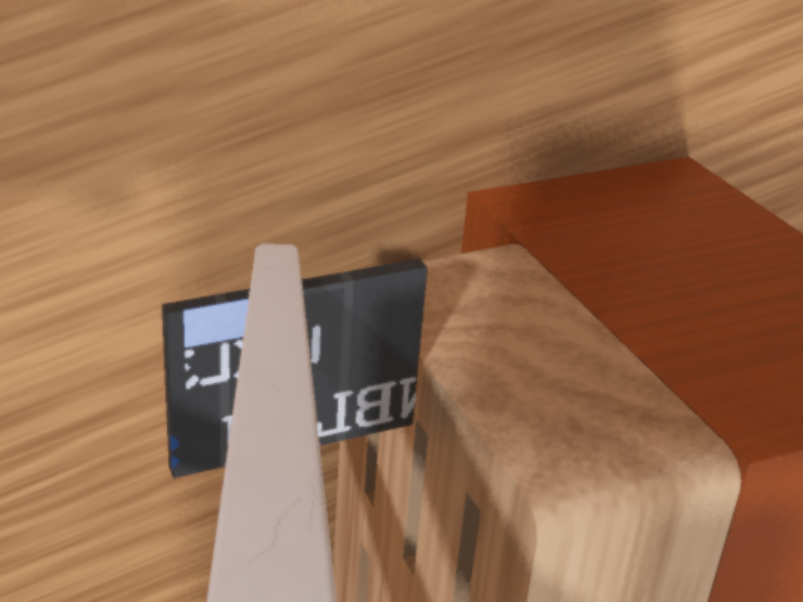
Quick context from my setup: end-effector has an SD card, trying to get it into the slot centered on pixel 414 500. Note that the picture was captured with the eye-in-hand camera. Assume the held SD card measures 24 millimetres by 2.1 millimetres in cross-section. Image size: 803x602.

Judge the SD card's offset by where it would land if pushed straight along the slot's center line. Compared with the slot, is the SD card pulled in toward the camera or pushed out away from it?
Pulled in
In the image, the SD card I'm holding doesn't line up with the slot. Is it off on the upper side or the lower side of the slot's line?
upper
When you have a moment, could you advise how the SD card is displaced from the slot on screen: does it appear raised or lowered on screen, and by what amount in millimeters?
Raised, 19.3 mm
